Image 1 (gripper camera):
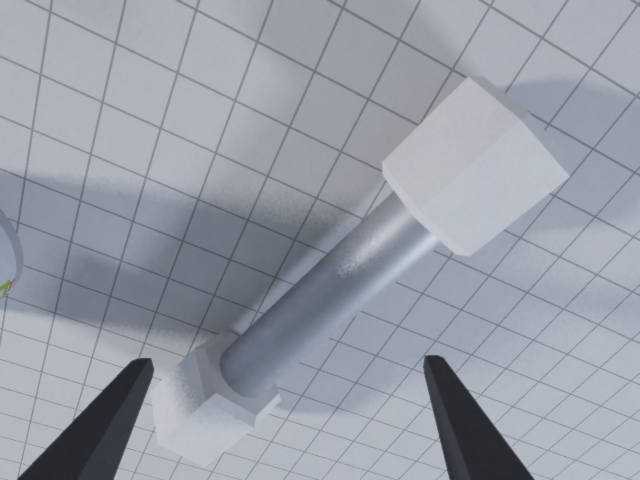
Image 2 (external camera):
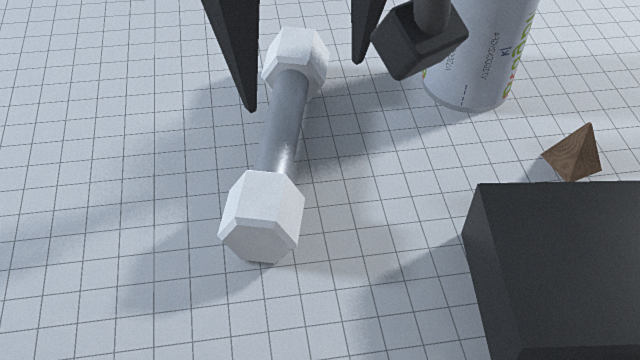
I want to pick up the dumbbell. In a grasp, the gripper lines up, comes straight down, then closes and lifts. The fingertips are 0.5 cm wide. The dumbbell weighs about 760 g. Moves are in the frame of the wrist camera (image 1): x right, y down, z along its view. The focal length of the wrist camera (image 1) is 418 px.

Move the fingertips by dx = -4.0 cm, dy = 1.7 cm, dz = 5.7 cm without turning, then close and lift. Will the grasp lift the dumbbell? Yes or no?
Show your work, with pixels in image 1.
Open fingertips: [109, 363] and [289, 361]
Their height above the table: 2.3 cm
Way in: a finger hits the dumbbell at [287, 369].
Answer: No
